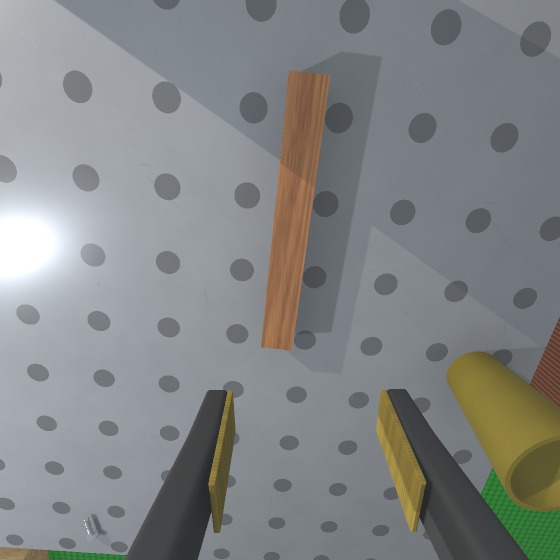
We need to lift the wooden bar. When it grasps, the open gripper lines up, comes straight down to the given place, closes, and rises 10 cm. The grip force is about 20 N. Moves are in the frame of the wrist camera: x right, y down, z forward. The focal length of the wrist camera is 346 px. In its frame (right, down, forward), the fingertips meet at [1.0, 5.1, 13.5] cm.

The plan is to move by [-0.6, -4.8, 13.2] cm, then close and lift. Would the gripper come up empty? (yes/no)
no

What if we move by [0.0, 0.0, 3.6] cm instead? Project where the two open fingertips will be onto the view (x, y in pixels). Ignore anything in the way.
[244, 383] and [357, 382]

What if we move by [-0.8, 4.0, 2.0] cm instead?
[221, 483] and [346, 482]

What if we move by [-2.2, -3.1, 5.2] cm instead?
[206, 316] and [310, 316]

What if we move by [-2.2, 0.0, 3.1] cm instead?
[197, 386] and [314, 385]

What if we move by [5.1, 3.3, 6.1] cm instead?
[339, 429] and [438, 428]

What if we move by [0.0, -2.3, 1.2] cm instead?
[238, 346] and [370, 345]

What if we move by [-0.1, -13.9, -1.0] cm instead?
[229, 37] and [384, 36]

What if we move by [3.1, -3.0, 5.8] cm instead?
[303, 316] and [403, 316]
